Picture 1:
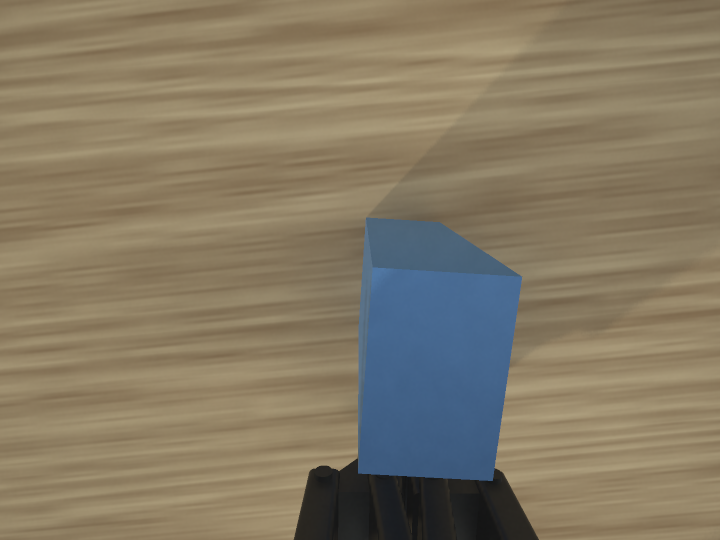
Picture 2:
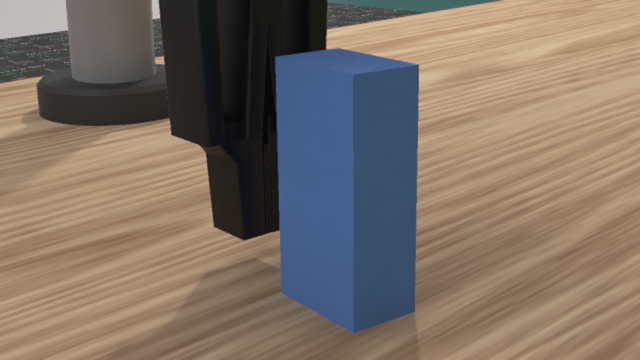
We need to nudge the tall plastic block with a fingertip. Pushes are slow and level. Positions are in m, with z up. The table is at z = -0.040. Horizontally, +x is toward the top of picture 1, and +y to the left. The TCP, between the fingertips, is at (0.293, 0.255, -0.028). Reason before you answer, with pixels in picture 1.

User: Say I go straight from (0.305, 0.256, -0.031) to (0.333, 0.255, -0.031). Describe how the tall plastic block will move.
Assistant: Center of mass: (410, 310)
Path: (390, 395) to (397, 316)
The line of the push goes through the center of mass.
That leaves almost no lever to turn it.
Answer: It slides along with almost no turn.
